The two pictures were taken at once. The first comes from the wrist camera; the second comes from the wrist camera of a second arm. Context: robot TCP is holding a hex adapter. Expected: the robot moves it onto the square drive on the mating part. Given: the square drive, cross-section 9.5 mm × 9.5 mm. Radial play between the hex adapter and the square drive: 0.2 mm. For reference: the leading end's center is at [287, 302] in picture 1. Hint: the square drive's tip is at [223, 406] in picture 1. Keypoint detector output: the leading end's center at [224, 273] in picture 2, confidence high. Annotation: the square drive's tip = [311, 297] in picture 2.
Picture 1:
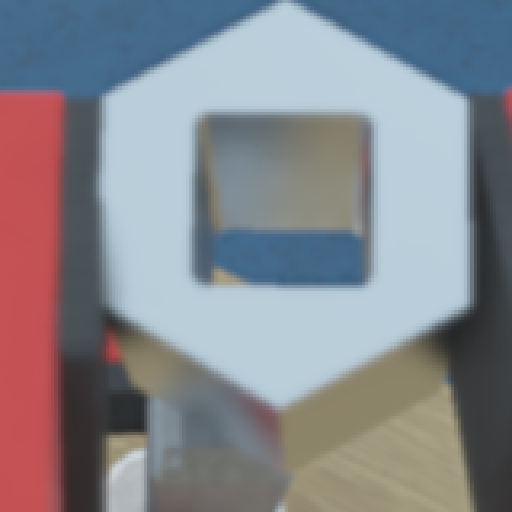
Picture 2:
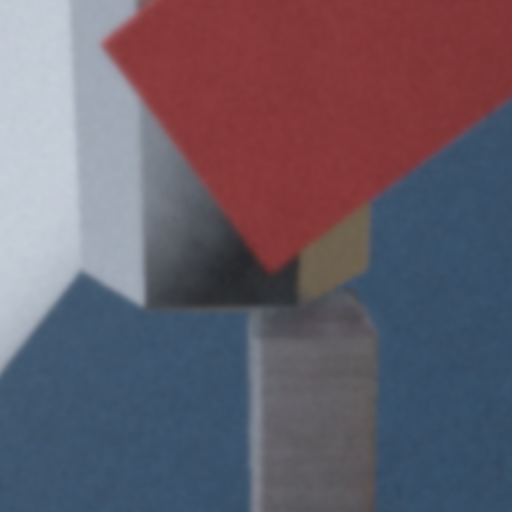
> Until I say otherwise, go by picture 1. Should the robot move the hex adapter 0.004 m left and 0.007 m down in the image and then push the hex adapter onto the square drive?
Not yet. Tilt the hex adapter's back end 4.6 degrees right, pivoting on its leading end. Twist it 2.5 degrees counterclockwise, as seen from its back end. Then make that move, and slide it straight on.
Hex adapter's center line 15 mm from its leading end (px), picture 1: [285, 246]
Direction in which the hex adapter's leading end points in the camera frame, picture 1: [0.08, 0.28, 0.96]
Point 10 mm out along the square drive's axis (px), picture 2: [311, 167]
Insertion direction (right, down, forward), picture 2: [0.03, 0.93, 0.37]
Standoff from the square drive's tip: 0.001 m
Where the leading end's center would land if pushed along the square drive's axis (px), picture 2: [224, 288]
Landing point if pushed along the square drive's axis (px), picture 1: [286, 306]

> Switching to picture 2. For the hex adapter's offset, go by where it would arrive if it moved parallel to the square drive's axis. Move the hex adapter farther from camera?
No
